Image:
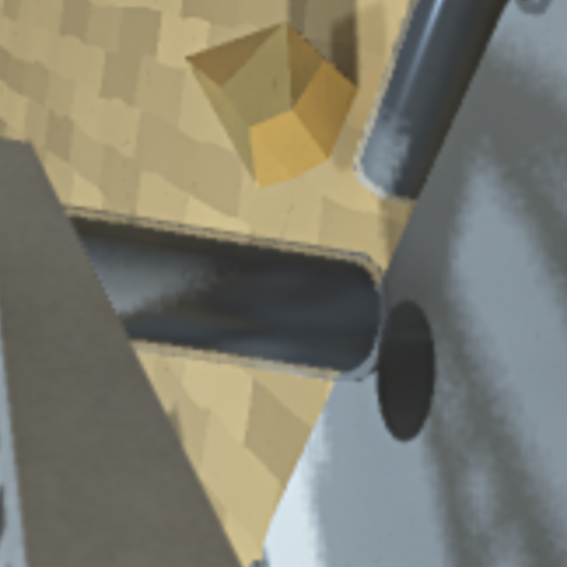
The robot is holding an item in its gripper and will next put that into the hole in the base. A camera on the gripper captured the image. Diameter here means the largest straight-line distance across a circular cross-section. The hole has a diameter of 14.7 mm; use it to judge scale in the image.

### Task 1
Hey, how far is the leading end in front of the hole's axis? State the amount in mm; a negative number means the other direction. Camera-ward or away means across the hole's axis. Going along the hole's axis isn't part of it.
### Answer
-1.2
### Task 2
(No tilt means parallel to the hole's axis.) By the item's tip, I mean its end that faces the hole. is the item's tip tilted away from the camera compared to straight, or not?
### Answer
yes
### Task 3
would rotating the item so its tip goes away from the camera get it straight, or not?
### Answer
no
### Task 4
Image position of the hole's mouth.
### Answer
(404, 370)
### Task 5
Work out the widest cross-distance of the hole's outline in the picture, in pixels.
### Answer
142 px
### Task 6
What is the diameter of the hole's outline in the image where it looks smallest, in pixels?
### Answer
59 px
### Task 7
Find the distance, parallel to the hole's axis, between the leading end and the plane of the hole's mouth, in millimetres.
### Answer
4.3 mm
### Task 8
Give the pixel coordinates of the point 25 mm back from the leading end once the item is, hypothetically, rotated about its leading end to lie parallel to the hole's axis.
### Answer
(139, 288)
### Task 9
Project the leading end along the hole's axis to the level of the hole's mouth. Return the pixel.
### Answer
(401, 323)
